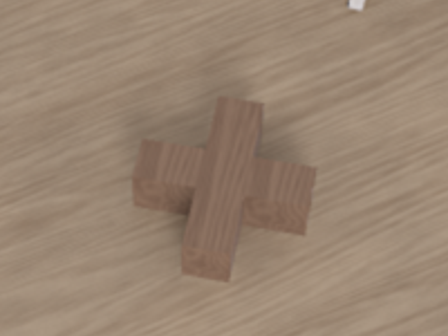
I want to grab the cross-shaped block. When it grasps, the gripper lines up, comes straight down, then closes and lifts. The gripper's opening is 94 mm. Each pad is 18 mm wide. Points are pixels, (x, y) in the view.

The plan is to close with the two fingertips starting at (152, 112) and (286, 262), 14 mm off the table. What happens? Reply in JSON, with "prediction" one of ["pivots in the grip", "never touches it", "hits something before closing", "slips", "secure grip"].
{"prediction": "secure grip"}
